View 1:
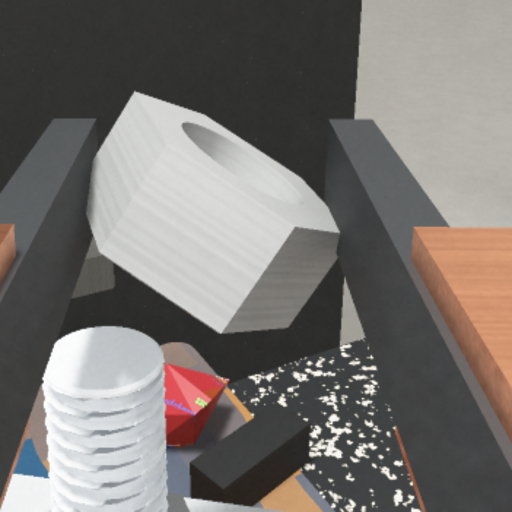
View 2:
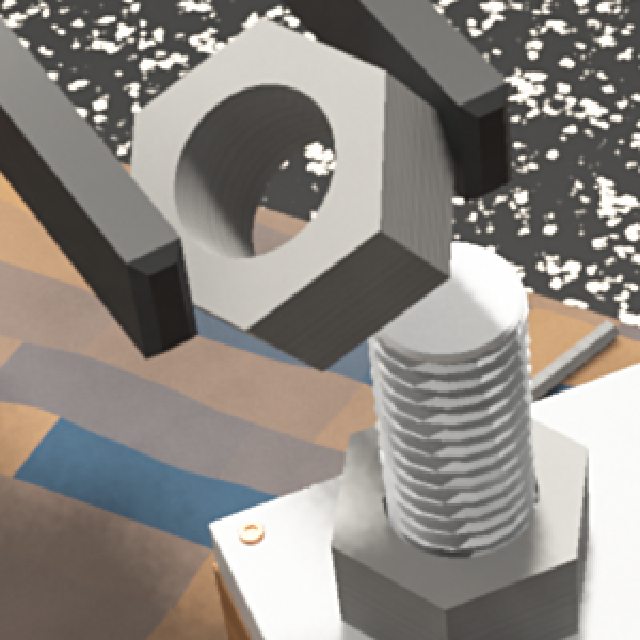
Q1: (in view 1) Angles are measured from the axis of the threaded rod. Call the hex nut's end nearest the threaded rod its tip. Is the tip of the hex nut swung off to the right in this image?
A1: No.
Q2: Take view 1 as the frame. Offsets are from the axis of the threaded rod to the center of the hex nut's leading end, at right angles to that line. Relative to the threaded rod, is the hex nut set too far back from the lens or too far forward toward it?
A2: Too far forward toward the lens, 5.3 mm.
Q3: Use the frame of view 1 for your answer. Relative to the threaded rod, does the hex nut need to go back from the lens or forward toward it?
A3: Back from the lens, 5.3 mm.
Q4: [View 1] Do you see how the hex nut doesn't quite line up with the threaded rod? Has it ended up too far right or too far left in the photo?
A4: It's ended up too far right.
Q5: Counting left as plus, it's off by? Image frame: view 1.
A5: -14.5 mm
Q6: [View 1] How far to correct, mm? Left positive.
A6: 14.5 mm
